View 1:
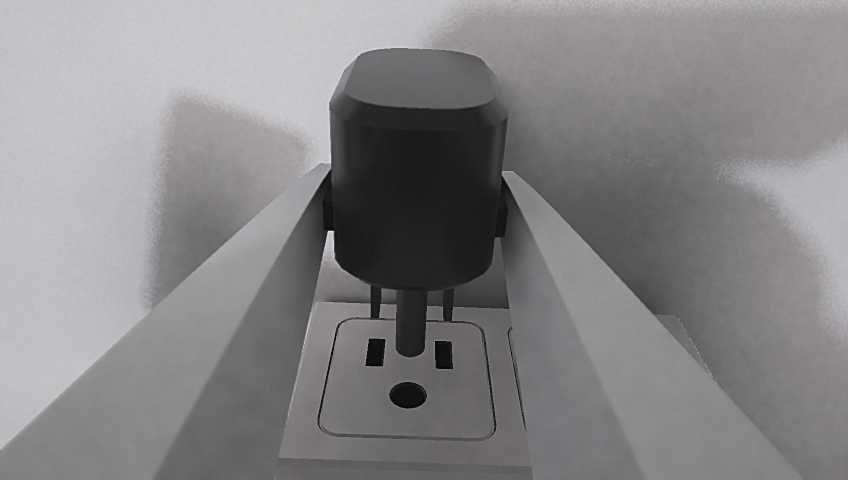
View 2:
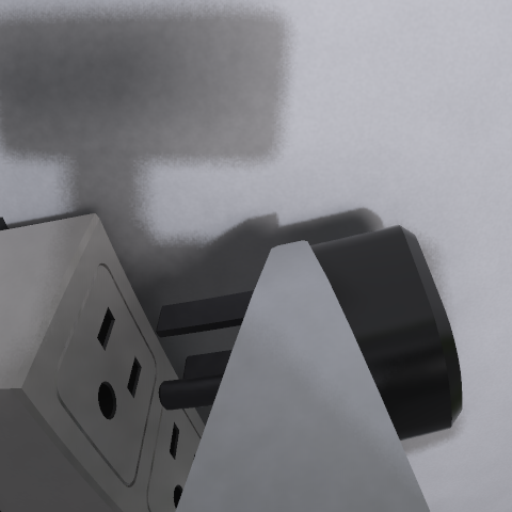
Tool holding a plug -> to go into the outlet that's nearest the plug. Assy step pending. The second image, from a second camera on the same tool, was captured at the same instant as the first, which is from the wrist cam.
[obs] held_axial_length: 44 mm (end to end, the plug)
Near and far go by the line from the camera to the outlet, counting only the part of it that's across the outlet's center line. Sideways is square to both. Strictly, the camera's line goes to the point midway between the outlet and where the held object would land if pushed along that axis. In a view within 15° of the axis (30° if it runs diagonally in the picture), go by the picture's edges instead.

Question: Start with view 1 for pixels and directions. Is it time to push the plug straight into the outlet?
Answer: Yes. It's lined up and straight, so slide it straight in.
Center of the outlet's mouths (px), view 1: (409, 371)
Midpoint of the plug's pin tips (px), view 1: (410, 328)
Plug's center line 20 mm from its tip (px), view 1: (414, 225)
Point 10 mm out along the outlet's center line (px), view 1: (410, 327)
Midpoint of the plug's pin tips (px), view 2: (168, 369)
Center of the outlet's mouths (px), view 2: (114, 374)
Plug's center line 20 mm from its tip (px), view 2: (287, 351)
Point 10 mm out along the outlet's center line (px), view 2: (169, 369)
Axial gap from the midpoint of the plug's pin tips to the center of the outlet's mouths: 9.8 mm
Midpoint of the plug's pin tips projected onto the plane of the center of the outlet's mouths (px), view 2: (114, 374)
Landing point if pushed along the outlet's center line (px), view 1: (409, 371)

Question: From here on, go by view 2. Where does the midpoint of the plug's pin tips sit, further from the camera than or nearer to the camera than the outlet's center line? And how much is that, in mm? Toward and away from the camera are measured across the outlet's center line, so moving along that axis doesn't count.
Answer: 0.0 mm
